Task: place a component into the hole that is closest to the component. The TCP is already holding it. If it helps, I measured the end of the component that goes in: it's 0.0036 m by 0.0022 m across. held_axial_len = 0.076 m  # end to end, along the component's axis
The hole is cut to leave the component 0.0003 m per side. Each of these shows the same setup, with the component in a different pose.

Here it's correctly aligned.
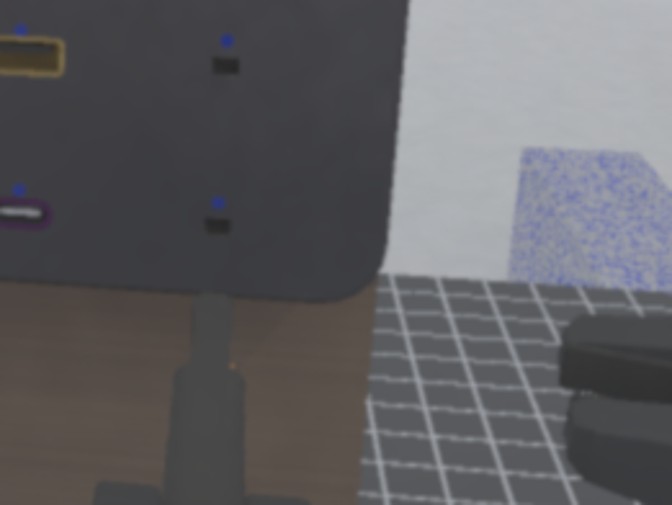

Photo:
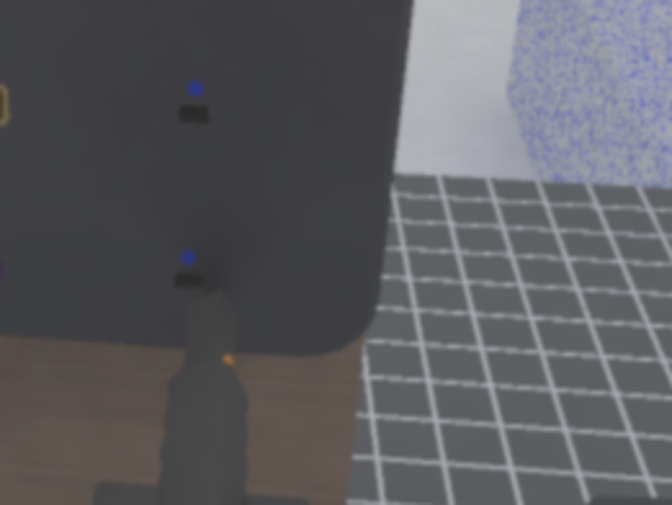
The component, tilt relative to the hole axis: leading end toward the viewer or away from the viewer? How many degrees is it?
10.0° away
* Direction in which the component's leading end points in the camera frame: [0.13, -0.28, 0.95]
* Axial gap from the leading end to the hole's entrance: 1.4 mm

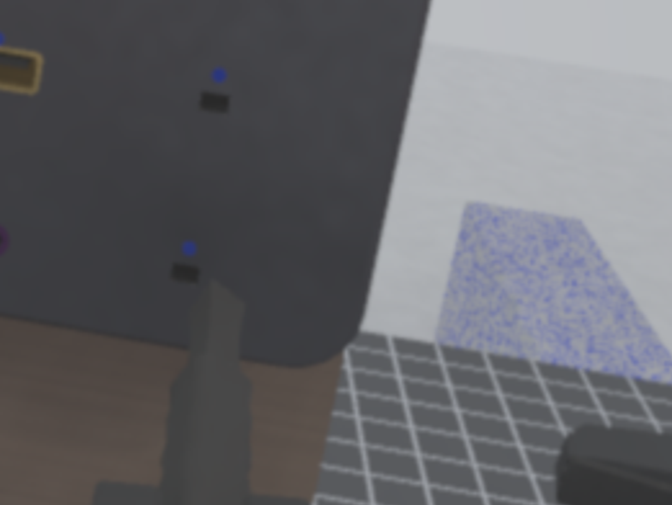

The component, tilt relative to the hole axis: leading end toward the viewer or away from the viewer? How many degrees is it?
2.3° toward
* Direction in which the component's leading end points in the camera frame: [0.14, -0.30, 0.94]
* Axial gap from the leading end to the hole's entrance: 8.8 mm
